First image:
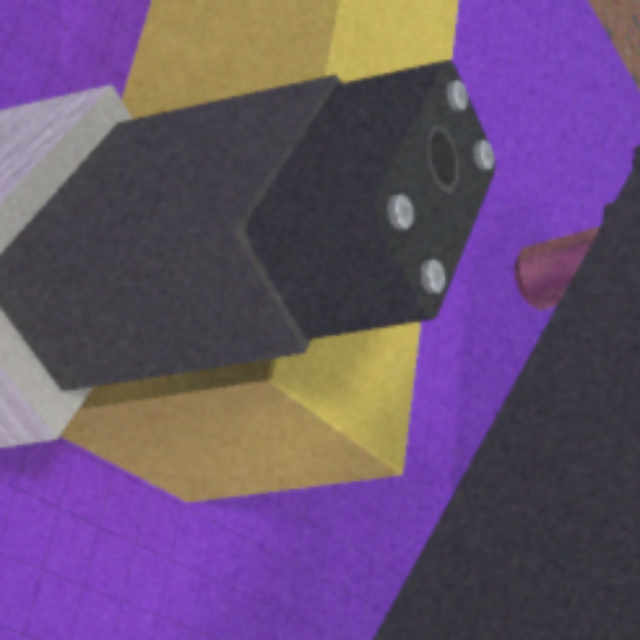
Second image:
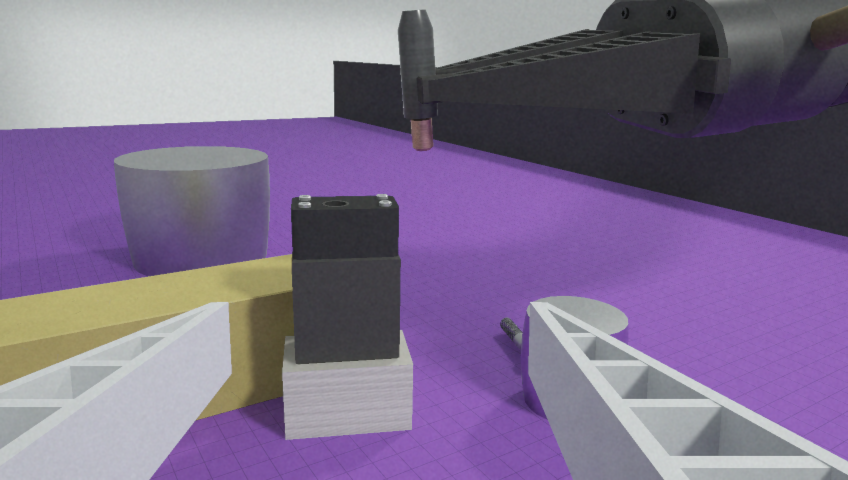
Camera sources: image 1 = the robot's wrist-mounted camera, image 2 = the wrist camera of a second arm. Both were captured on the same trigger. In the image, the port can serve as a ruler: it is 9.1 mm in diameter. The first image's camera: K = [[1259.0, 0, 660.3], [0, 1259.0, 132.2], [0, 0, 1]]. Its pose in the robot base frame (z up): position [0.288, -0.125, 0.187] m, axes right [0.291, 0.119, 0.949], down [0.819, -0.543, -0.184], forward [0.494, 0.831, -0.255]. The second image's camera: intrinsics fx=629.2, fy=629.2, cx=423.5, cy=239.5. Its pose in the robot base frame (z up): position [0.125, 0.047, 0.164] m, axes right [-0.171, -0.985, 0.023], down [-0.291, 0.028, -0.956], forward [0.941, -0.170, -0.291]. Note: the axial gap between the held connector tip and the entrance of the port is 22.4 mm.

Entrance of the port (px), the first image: [443, 158]
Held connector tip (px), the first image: [523, 281]
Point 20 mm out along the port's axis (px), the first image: [558, 135]
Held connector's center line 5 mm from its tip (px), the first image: [558, 271]
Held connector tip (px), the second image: [423, 149]
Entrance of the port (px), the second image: [335, 203]
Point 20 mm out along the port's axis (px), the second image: [334, 155]
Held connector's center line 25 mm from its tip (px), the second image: [419, 88]
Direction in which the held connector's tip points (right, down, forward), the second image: [0.06, 0.93, 0.35]
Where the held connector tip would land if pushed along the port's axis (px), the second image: [422, 202]
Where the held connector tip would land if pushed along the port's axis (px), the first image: [373, 306]
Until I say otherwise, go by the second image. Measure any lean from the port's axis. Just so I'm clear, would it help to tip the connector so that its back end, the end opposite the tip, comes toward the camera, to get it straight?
No
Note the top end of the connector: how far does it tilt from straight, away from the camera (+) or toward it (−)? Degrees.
-3°
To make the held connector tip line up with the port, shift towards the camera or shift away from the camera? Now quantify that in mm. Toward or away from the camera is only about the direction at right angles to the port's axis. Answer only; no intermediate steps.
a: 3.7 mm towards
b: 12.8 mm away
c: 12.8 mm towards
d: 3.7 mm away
a
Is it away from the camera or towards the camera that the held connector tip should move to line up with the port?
Towards
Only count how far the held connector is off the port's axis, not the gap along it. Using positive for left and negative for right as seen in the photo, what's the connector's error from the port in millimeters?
-36.2 mm
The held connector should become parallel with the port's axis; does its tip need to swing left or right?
Left
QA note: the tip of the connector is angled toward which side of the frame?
Right
